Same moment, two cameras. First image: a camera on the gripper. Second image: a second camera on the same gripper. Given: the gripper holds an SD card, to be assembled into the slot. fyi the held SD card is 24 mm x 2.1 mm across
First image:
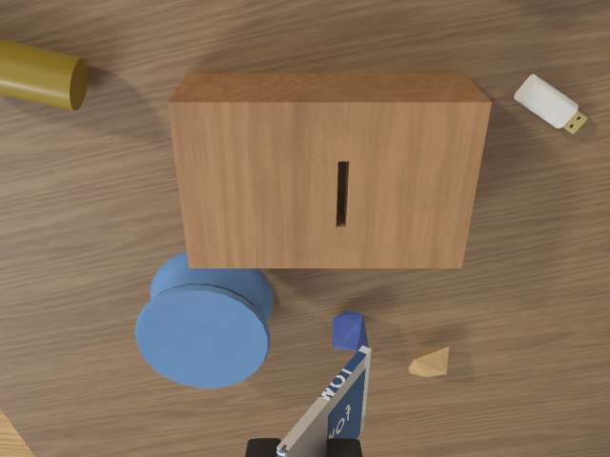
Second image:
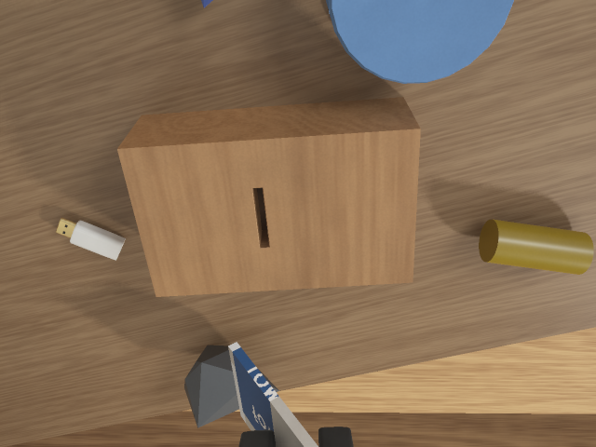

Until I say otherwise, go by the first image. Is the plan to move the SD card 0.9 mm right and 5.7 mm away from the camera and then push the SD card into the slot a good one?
Not yet. That move goes the wrong way. Tilt the SD card's rear end 32° right and 9° away from the camera, pivoting on its leading end. Shift the SD card 0.9 mm right and 5.7 mm towards the camera. Then guide it straight in.

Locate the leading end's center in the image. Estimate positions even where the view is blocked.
(363, 388)

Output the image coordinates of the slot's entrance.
(342, 195)

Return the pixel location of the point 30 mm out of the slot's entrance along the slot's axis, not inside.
(348, 242)

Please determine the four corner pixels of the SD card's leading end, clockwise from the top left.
(362, 344), (371, 348), (364, 427), (356, 423)

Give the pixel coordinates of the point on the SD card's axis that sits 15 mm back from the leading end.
(329, 433)

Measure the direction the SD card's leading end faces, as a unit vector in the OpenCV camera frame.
[0.55, -0.39, 0.74]

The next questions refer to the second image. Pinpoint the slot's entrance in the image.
(261, 219)

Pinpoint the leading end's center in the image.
(238, 380)

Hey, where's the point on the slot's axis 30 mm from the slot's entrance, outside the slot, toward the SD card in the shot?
(255, 267)

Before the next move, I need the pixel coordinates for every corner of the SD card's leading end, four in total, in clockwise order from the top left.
(227, 345), (236, 341), (248, 410), (240, 415)

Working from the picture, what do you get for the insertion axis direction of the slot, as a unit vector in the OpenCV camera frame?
[0.00, -0.51, 0.86]

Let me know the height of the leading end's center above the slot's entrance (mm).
81.8

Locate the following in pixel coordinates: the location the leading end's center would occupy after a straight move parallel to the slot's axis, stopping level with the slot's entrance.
(259, 205)

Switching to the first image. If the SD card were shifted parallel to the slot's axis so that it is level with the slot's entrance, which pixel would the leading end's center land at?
(341, 209)
